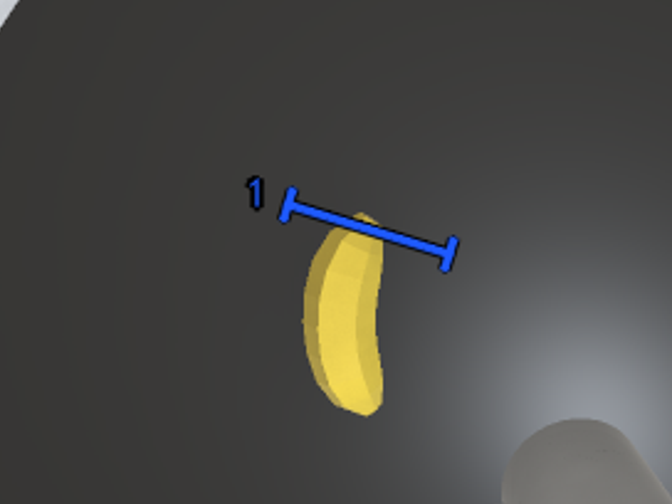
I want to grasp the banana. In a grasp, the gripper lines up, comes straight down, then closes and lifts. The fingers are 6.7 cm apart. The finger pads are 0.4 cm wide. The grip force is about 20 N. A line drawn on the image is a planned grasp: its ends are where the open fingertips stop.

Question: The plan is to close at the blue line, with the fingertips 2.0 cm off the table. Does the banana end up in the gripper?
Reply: No.
